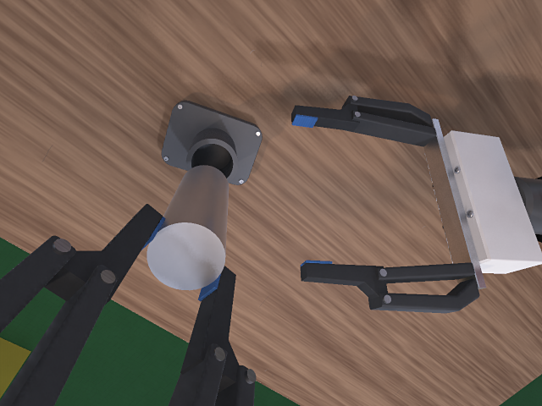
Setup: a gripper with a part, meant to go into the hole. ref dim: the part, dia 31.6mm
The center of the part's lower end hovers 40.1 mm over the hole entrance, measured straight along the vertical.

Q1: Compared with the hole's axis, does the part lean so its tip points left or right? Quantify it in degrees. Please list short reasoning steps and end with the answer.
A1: Tip at (205,188)
50 mm back along its center line: (197,217)
If it were straight, that would be at (201,219)
The difference has a component of 4.1 px left
At about 1.93 px/mm, that's 4.1 / 1.93 = 2.1 mm
Its rear end leans asin(2.1 / 50) = 2° that way, so its tip points right
Answer: 2° right

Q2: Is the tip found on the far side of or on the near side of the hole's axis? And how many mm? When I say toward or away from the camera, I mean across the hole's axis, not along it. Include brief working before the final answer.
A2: Tip at (205,188), hole at (212,164)
Gap along the axis ≈ 40.1 mm
Pushed straight in, it lands at (207,171)
Its miss has a component of 7.3 px to the far side
Scale that way ≈ 1.25 px/mm
Offset = 7.3 / 1.25 = 5.8 mm
Answer: 5.8 mm to the far side

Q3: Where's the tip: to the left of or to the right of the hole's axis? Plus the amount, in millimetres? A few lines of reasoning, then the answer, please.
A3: Tip at (205,188), hole at (212,164)
Gap along the axis ≈ 40.1 mm
Pushed straight in, it lands at (207,171)
Its miss has a component of 4.6 px left
Scale that way ≈ 1.32 px/mm
Offset = 4.6 / 1.32 = 3.5 mm
Answer: 3.5 mm left

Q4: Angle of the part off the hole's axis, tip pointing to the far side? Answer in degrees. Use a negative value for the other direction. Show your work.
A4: If it were straight, the part would be seen about 20° from end-on
It's seen about 19° from end-on
Its rear end leans 20 - 19 = 1° to the near side, so its tip points to the far side
Answer: +1

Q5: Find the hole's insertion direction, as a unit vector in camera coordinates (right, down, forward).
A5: [-0.14, -0.37, 0.92]

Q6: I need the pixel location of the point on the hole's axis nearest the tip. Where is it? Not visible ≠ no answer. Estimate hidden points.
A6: (211,180)
